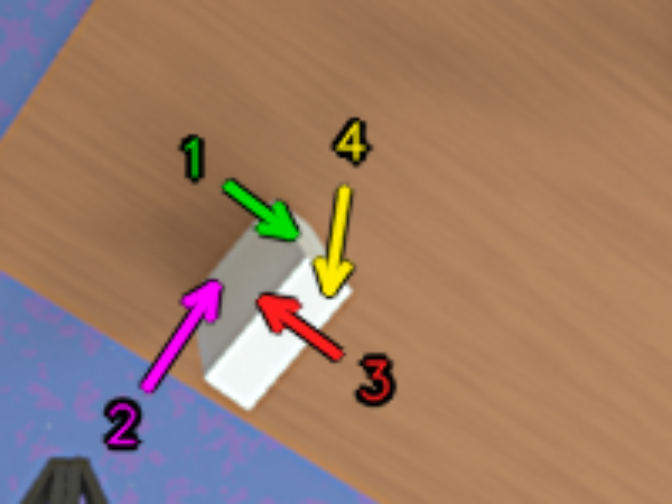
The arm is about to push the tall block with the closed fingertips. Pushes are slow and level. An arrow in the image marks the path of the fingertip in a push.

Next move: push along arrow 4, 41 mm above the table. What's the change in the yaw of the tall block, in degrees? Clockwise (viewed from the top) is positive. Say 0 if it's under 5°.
19
